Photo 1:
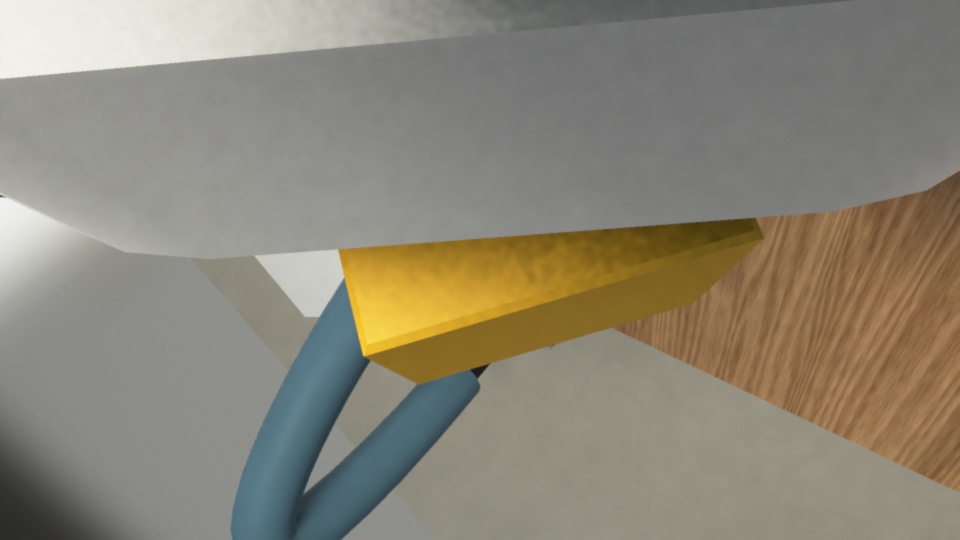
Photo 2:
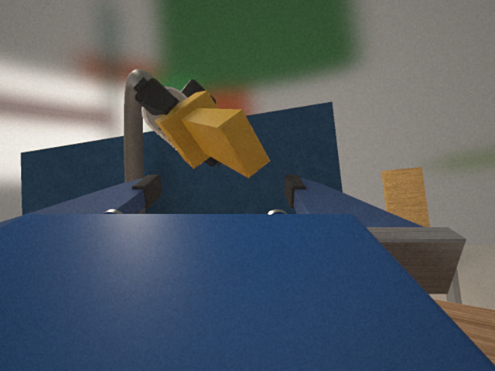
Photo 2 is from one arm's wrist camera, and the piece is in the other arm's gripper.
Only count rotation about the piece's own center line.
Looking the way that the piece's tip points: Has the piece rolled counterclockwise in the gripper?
yes

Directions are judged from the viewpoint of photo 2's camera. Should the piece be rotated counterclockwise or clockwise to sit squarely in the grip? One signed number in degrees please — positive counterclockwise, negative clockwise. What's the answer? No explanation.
+12.5

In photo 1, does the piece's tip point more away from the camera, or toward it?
away

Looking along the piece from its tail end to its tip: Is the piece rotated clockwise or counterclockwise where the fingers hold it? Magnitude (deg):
12.5° counterclockwise

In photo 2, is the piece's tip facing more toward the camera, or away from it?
toward

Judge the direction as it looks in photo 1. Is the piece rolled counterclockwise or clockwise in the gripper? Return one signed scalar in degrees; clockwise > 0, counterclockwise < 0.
-12.5
